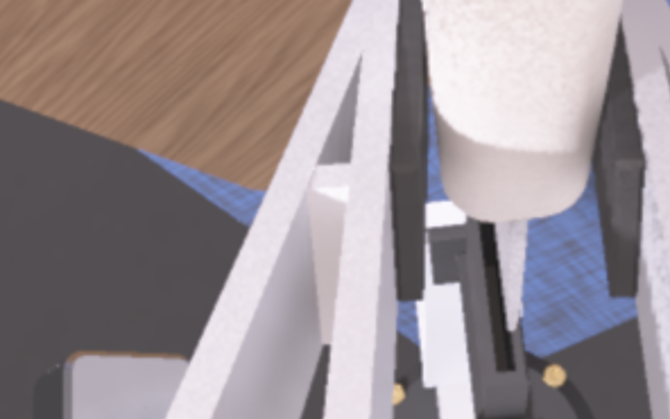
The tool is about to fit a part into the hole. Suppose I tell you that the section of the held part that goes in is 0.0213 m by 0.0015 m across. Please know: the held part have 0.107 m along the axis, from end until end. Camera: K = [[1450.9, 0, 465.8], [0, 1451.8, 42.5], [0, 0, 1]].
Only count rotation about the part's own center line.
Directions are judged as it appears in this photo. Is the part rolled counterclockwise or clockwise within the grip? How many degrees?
6 degrees counterclockwise

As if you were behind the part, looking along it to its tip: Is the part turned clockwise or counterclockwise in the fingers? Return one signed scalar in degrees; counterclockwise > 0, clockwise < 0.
6

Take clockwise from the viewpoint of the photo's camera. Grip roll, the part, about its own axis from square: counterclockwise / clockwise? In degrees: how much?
6 degrees counterclockwise

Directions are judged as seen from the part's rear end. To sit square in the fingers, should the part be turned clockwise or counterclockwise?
clockwise
